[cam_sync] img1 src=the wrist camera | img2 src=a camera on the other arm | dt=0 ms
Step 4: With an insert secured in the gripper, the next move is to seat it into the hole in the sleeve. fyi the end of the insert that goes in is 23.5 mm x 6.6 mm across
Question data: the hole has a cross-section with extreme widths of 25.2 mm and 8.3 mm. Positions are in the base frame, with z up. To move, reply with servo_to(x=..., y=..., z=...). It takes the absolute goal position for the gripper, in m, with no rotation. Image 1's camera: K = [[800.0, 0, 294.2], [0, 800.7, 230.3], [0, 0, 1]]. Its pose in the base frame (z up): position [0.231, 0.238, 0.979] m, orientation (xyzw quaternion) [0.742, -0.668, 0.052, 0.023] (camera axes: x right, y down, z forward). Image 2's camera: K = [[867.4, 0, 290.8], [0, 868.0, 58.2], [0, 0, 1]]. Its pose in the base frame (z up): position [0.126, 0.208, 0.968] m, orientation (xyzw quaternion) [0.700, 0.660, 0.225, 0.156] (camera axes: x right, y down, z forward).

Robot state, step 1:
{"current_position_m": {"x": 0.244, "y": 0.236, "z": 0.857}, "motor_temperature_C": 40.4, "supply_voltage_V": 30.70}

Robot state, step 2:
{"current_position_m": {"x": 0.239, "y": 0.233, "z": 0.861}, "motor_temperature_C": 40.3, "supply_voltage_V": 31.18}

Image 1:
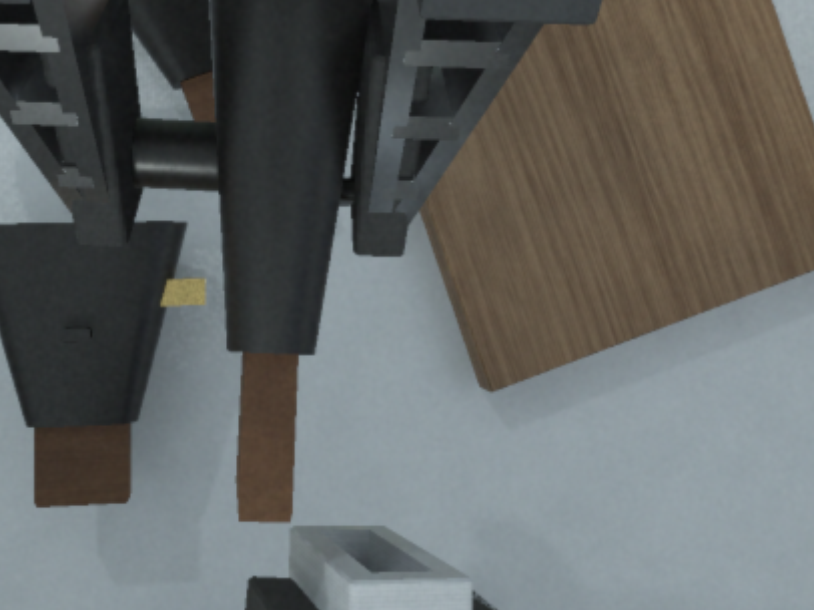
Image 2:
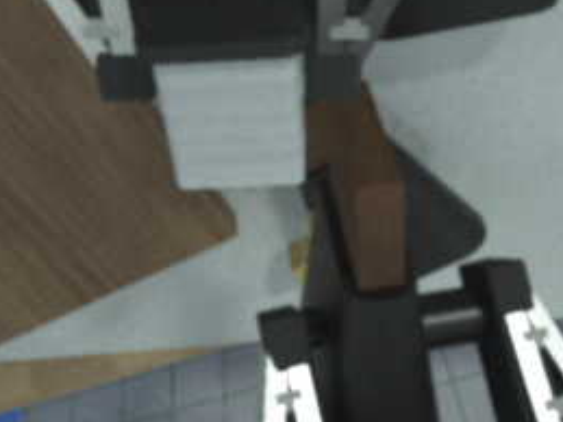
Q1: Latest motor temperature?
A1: 40.3 C
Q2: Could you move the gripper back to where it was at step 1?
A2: servo_to(x=0.244, y=0.236, z=0.857)
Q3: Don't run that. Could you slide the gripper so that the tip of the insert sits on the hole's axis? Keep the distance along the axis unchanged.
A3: servo_to(x=0.240, y=0.217, z=0.859)
